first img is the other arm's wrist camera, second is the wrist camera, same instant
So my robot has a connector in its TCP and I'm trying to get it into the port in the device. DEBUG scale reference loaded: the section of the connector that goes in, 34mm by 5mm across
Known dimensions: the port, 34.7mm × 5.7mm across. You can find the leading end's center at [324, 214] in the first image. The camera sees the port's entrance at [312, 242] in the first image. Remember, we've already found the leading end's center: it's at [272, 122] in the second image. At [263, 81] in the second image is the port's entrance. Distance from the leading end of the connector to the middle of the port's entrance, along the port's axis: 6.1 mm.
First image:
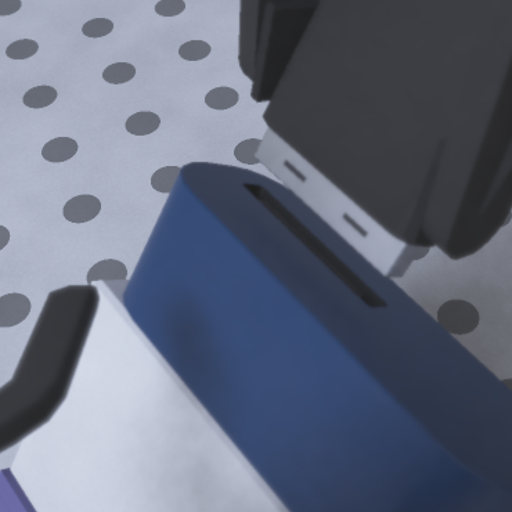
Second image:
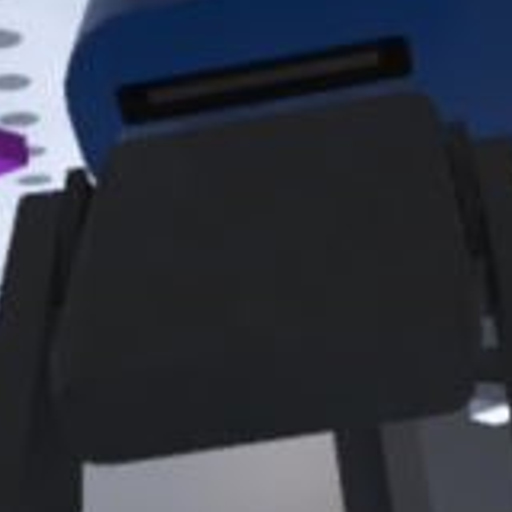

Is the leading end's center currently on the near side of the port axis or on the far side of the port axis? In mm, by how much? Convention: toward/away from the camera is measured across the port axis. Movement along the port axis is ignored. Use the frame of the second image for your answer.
Far side, 2 mm
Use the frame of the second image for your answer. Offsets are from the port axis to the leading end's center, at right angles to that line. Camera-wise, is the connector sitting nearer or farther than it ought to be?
farther
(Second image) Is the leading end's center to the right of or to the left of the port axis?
Right
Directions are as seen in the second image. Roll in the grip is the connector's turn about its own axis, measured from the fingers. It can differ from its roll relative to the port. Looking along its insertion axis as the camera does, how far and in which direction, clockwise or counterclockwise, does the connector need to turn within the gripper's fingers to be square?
It needs to turn 3° clockwise in the fingers.
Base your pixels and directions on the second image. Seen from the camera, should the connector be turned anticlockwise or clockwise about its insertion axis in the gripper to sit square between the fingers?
Clockwise
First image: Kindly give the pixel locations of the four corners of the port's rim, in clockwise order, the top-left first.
[240, 182], [261, 185], [389, 306], [370, 308]
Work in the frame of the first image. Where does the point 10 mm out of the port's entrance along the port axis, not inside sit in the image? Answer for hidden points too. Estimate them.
[341, 192]
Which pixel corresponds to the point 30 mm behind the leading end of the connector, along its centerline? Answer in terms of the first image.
[423, 43]
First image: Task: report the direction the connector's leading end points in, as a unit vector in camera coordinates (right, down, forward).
[-0.49, 0.76, 0.43]
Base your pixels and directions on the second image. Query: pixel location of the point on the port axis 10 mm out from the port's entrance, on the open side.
[261, 125]
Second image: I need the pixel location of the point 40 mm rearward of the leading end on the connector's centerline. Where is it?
[265, 368]
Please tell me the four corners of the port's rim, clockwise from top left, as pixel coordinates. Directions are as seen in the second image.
[112, 86], [407, 33], [414, 75], [124, 127]
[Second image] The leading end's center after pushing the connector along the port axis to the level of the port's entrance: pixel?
[273, 95]
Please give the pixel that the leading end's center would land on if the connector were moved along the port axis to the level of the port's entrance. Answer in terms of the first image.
[306, 244]
